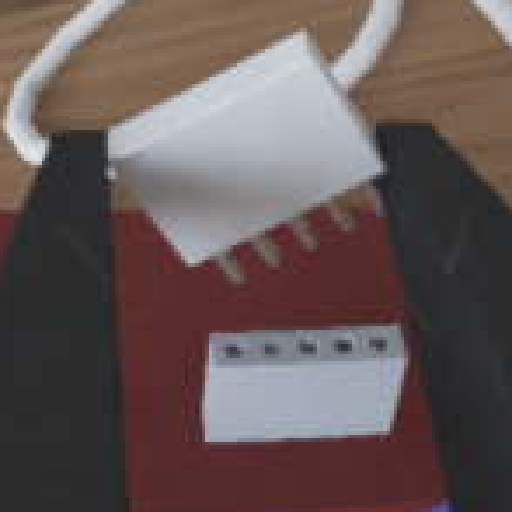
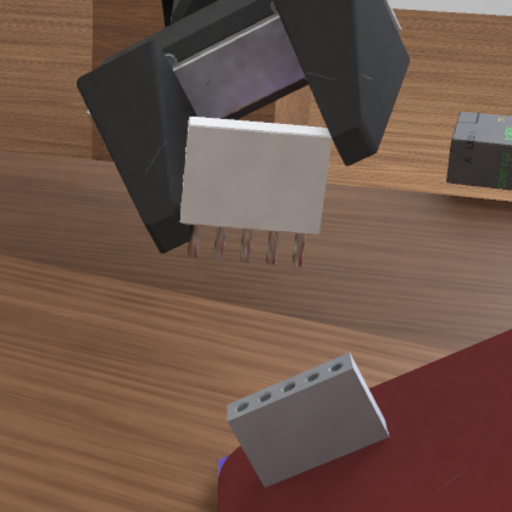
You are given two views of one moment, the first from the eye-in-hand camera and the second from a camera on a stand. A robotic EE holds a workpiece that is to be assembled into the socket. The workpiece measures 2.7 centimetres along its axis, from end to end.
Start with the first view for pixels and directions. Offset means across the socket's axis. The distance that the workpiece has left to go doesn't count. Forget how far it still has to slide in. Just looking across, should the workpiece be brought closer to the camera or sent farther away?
farther away

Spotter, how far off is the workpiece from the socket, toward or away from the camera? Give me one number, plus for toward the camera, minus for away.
+6.6 mm

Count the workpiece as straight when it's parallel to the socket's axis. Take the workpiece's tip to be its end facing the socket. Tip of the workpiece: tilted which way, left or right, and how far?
31° to the right

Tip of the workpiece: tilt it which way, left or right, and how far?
31° to the left

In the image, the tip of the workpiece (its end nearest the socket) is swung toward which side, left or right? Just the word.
right

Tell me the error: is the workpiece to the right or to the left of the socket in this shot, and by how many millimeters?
To the left, 1.7 millimeters
